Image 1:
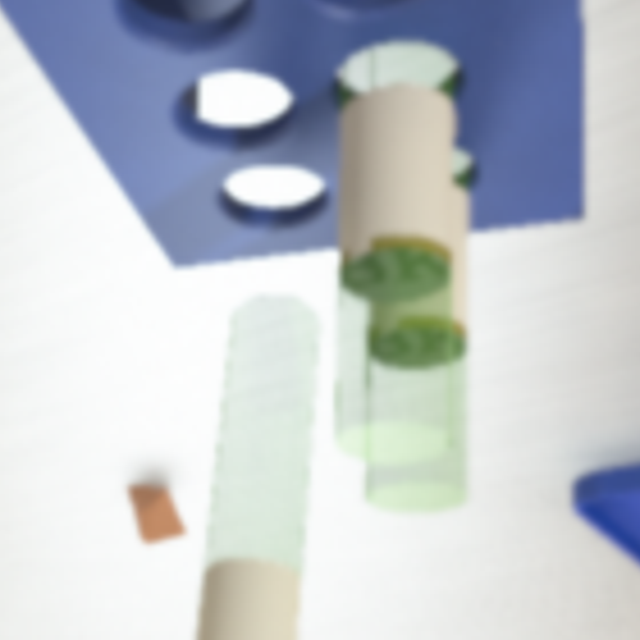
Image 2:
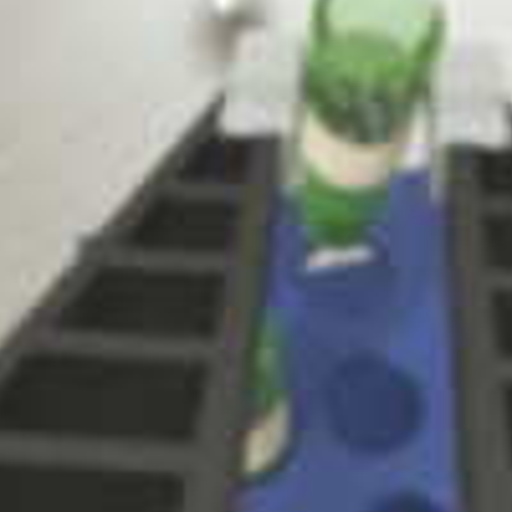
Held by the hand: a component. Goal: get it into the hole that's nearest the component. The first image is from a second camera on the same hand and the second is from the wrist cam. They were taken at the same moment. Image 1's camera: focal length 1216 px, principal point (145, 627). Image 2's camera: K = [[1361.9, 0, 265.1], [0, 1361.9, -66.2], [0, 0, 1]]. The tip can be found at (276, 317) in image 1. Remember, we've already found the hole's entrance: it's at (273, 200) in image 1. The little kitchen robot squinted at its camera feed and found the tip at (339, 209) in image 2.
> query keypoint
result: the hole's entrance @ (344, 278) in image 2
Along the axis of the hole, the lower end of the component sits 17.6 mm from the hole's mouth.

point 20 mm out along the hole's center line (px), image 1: (269, 314)
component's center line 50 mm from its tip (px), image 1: (250, 595)
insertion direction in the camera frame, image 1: [0.05, -0.98, 0.20]
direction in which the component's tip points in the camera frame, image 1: [0.12, -0.92, 0.37]
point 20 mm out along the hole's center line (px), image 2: (345, 236)
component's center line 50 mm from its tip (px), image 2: (355, 131)
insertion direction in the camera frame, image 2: [0.04, 0.56, 0.82]
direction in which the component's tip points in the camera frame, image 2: [0.00, 0.41, 0.91]
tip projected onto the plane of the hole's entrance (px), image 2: (339, 246)
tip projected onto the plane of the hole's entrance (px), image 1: (279, 220)

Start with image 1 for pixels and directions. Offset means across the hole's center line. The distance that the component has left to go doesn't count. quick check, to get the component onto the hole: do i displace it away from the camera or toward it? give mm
toward the camera, 6.1 mm

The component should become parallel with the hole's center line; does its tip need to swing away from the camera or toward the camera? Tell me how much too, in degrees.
toward, 10 degrees

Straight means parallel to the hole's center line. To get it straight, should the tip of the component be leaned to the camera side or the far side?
Lean it 10° to the camera side.
